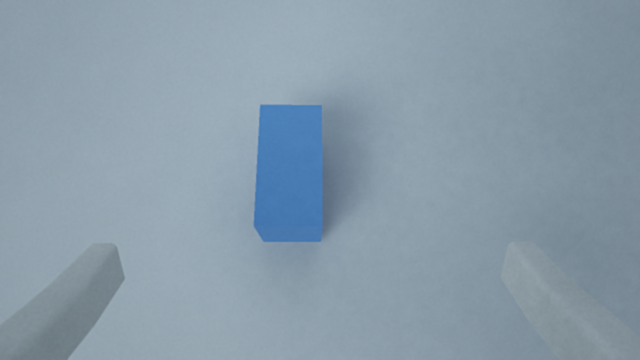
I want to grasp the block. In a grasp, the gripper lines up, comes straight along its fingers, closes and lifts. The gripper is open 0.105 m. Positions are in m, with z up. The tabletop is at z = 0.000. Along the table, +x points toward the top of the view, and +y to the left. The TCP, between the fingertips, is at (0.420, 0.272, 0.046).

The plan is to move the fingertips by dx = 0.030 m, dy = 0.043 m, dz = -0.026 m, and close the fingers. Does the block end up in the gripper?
Yes

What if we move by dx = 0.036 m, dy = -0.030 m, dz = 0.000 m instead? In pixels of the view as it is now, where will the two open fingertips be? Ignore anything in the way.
(240, 141) and (584, 141)

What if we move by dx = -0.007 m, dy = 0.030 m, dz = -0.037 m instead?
(79, 298) and (378, 296)
